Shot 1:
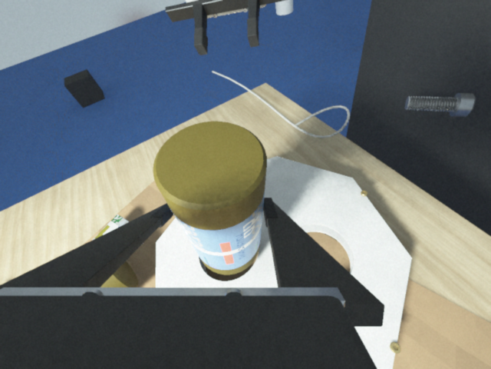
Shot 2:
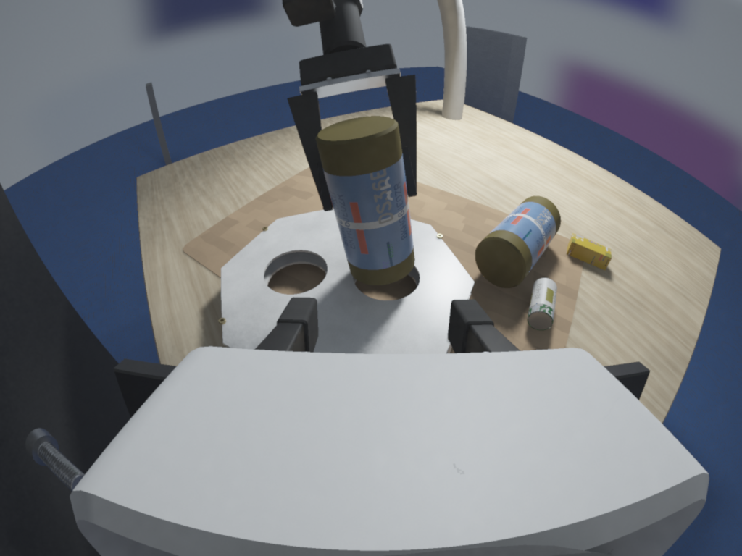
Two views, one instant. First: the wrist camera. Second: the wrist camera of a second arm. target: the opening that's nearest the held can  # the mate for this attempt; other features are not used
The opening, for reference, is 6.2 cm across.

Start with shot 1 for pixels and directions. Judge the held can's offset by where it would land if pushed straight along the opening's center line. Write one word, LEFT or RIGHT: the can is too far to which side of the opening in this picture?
RIGHT

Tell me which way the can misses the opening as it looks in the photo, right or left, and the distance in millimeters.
Right, 4.3 millimeters

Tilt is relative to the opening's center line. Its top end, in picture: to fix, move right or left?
left

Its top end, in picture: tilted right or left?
right

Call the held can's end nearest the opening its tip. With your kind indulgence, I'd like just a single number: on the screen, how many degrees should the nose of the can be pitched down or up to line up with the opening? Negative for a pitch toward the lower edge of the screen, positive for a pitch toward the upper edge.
-3.5°

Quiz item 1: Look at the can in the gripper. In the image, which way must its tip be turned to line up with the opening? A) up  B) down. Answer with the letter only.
B
